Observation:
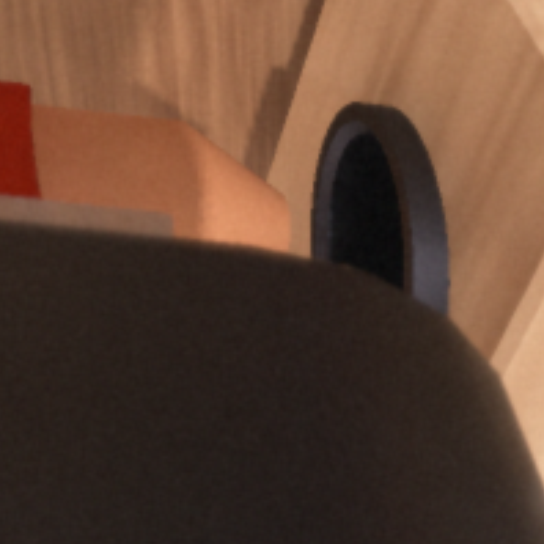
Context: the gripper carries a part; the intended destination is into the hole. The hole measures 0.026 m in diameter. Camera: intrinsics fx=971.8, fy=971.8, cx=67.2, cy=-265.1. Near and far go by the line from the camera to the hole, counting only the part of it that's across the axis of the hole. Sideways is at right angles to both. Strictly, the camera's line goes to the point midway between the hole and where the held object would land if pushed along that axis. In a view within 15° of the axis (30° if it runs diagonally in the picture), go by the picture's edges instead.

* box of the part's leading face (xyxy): [272, 193, 290, 259]
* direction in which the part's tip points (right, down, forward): [0.99, 0.13, 0.06]
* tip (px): [281, 225]
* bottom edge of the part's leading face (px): [281, 259]
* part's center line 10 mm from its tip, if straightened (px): [204, 216]
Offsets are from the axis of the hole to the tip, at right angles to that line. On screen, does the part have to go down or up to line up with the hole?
Down
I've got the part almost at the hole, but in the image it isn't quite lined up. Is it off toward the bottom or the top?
top
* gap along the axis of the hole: 8.1 mm
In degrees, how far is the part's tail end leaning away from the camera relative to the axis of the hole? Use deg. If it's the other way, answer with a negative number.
0
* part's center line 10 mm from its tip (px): [204, 217]
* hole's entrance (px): [355, 243]
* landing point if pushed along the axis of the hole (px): [342, 233]
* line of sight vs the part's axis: 73°
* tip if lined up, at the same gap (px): [291, 236]
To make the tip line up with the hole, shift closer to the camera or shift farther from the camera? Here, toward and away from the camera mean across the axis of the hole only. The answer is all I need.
closer
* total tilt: 1°
